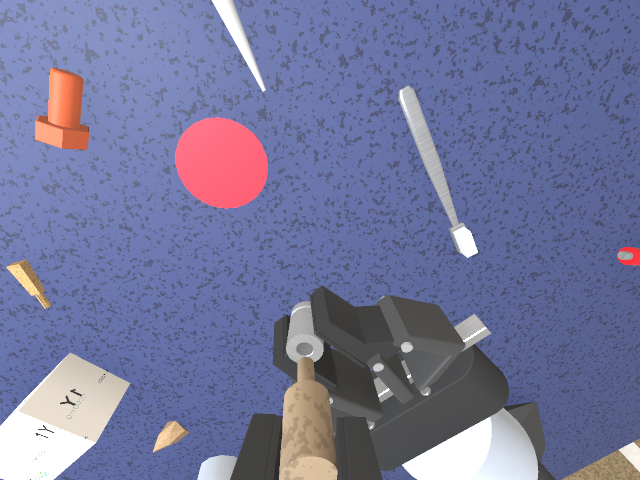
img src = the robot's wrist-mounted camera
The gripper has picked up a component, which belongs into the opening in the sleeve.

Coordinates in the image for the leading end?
(305, 363)
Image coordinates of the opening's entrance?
(304, 349)
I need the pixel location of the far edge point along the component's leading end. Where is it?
(305, 370)
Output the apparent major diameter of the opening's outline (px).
17
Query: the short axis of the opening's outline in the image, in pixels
13
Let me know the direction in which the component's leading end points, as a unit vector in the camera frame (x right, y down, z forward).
[-0.06, -0.29, 0.96]
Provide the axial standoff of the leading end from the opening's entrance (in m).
0.004
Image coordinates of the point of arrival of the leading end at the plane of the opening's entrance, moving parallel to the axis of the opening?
(306, 355)
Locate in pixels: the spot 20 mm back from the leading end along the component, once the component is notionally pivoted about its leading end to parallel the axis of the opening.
(302, 411)
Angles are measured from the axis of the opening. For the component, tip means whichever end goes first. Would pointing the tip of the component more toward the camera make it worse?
No
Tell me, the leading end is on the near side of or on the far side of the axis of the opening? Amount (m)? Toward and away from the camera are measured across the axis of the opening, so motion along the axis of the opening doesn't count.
0.003 m to the far side
